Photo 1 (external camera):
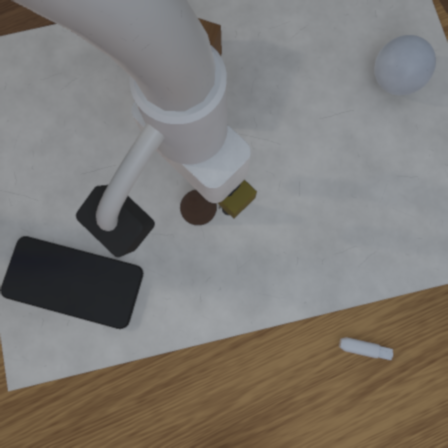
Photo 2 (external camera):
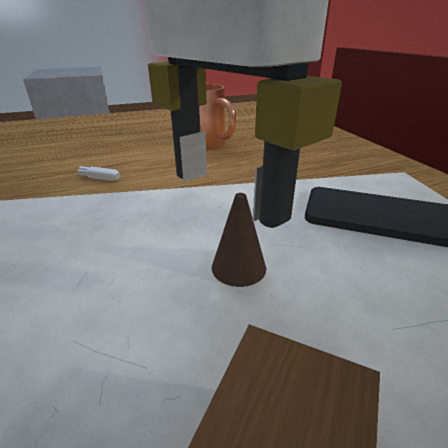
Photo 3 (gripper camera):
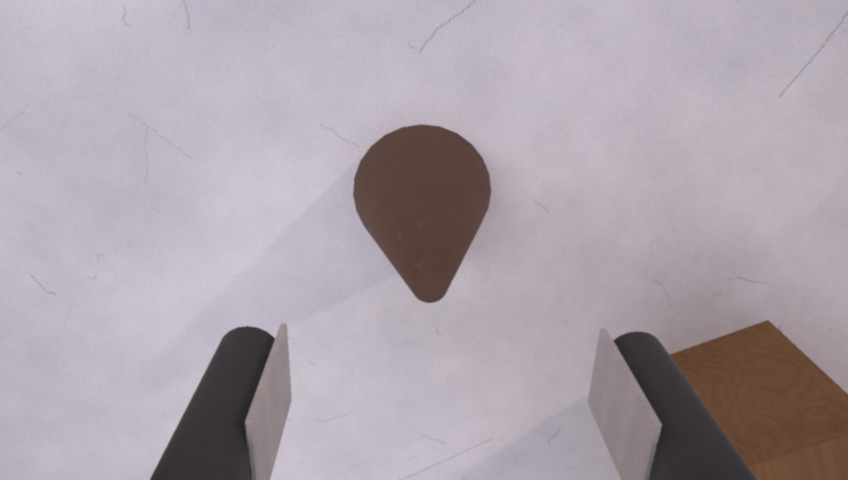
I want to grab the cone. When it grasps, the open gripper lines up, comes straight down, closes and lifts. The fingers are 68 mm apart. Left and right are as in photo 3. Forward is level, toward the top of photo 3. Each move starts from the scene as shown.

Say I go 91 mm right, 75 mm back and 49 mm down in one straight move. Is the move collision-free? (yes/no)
no

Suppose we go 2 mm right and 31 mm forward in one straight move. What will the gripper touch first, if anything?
Nothing

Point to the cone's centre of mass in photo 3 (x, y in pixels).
[424, 214]

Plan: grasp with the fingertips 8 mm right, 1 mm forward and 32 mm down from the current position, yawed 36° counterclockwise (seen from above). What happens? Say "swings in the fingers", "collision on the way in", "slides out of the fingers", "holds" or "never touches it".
slides out of the fingers

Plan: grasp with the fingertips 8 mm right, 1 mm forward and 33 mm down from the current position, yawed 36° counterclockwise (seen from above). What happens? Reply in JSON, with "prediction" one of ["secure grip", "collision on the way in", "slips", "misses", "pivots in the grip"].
{"prediction": "slips"}

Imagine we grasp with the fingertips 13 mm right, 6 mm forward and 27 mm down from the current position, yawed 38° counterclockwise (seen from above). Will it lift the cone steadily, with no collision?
No

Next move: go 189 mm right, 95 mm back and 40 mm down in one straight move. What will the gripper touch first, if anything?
The block

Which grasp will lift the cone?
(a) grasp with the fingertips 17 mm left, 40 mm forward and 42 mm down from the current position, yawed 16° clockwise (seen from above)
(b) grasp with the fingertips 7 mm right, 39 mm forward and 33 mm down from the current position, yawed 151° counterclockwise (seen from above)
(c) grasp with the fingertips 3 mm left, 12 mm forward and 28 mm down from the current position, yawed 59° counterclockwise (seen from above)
(c)

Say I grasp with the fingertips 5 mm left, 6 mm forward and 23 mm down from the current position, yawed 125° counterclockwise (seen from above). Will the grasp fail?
No.

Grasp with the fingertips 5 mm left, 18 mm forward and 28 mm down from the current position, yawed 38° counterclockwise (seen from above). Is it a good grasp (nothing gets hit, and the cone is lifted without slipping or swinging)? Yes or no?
Yes
